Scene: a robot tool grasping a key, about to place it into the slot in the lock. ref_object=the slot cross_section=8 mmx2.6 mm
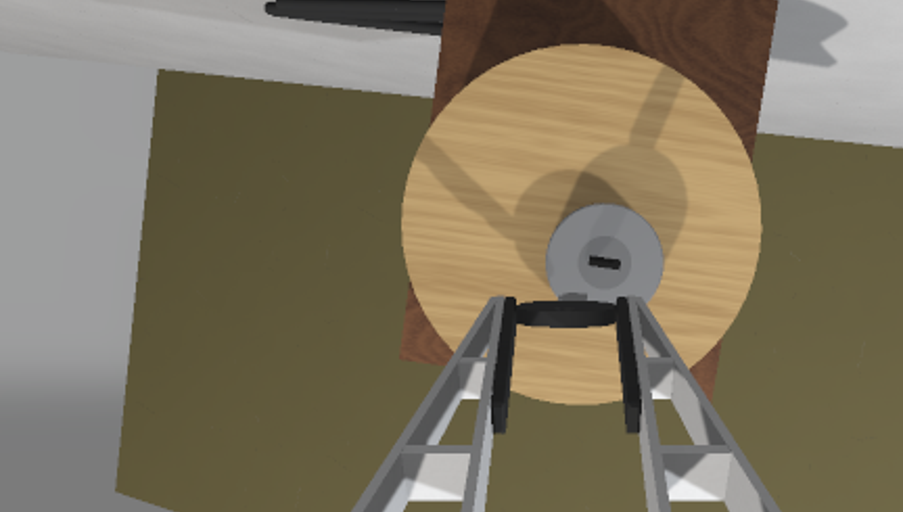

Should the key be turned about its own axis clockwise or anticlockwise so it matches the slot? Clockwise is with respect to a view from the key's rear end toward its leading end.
clockwise
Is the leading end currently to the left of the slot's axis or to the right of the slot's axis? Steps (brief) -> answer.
Leading end at [572, 297], slot at [604, 262]
Gap along the axis ≈ 5.0 mm
Pushed straight in, it lands at [572, 294]
Its miss has a component of 32.4 px to the left
Scale that way ≈ 3.97 px/mm
Offset = 32.4 / 3.97 = 8.2 mm
Answer: left
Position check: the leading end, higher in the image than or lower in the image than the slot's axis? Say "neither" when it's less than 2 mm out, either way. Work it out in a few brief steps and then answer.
Leading end at [572, 297], slot at [604, 262]
Gap along the axis ≈ 5.0 mm
Pushed straight in, it lands at [572, 294]
Its miss has a component of 32.0 px toward the bottom of the picture
Scale that way ≈ 3.96 px/mm
Offset = 32.0 / 3.96 = 8.1 mm
Answer: lower
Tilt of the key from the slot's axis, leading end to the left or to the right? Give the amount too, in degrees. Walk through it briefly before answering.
Leading end at [572, 297]
30 mm back along its center line: [566, 311]
If it were straight, that would be at [575, 314]
The difference has a component of 8.7 px to the left
At about 4.86 px/mm, that's 8.7 / 4.86 = 1.8 mm
Its rear end leans asin(1.8 / 30) = 3° that way, so its leading end points to the right
Answer: 3° right
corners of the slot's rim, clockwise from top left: [589, 255], [621, 260], [619, 270], [588, 265]
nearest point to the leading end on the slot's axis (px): [606, 264]
